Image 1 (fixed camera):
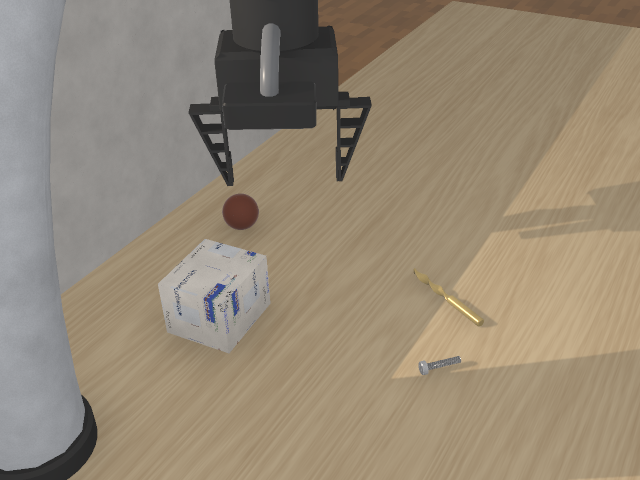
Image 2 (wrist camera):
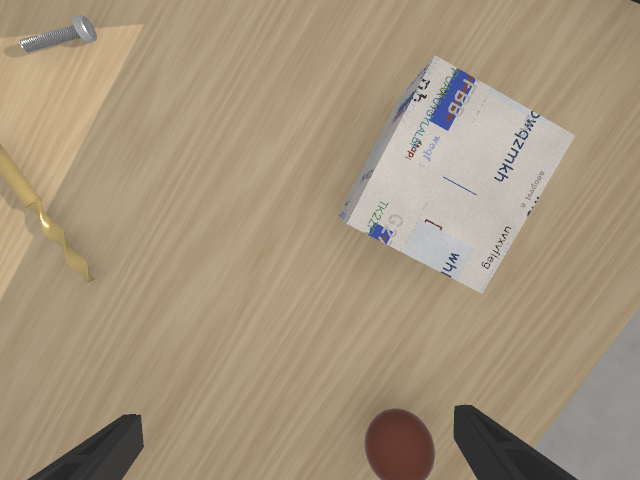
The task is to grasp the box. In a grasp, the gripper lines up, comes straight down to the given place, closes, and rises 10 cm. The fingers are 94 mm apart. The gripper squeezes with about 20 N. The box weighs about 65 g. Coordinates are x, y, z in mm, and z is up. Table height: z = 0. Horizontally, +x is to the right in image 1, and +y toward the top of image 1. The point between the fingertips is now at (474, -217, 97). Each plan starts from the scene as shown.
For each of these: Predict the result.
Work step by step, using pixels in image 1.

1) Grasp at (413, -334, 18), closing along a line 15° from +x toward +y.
Open fingertips: (157, 343) and (267, 321)
Their height above the table: 18 mm
Way in: clear.
The fingers overlap it by 37 mm from their tips.
They meet a corner or a slope.
That's too steep for friction to hold.
Answer: It slips out as the fingers close.

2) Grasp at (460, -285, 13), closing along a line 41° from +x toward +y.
Open fingertips: (229, 322) and (311, 276)
Their height above the table: 13 mm
Way in: a finger hits the box at (221, 282).
Answer: A finger hits the box on the way in.
